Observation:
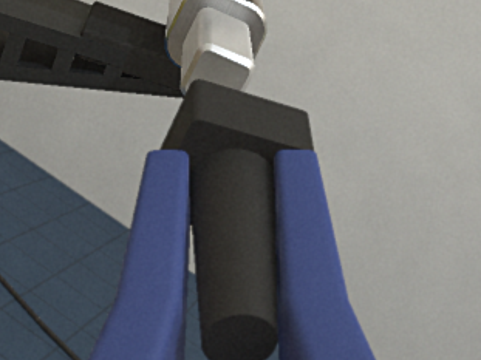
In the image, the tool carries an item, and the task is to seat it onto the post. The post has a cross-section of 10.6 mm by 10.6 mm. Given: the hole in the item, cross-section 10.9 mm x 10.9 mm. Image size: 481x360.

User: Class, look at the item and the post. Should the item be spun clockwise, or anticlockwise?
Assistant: clockwise

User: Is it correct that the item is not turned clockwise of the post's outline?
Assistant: Yes

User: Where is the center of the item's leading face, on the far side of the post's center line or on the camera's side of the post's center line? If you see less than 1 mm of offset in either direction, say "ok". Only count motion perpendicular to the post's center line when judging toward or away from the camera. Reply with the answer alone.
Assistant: ok
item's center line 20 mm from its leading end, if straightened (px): (233, 211)
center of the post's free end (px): (217, 80)
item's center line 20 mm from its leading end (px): (234, 242)
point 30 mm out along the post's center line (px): (220, 163)
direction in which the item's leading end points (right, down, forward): [-0.03, -0.48, 0.87]

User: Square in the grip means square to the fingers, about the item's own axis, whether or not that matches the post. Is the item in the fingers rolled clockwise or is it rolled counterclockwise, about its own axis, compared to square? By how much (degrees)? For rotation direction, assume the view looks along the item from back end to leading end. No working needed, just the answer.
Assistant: 22° clockwise
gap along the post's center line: 22.4 mm
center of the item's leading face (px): (229, 140)
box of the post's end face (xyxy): [182, 47, 252, 112]

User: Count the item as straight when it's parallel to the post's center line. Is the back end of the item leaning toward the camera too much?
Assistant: No

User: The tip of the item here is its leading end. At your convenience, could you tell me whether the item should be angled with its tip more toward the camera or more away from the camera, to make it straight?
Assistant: Away
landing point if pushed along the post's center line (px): (226, 81)

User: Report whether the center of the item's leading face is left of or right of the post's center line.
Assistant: right
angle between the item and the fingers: 5°
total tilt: 14°
